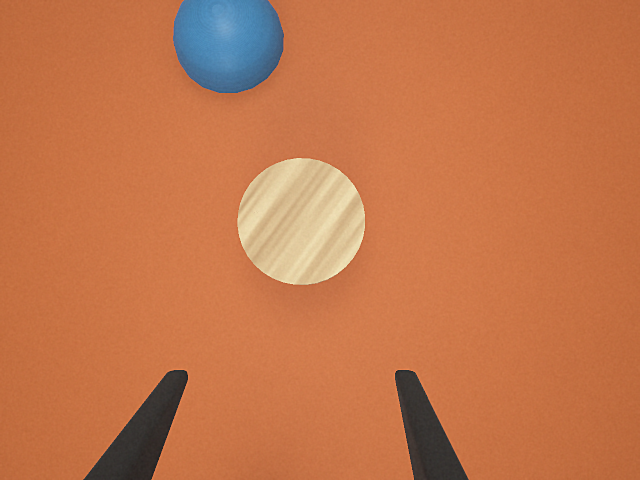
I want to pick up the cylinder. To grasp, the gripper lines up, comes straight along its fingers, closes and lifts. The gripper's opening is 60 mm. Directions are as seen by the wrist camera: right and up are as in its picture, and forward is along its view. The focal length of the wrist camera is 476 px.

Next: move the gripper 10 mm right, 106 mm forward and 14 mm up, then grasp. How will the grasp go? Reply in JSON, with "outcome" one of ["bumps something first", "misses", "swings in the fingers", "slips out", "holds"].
{"outcome": "misses"}
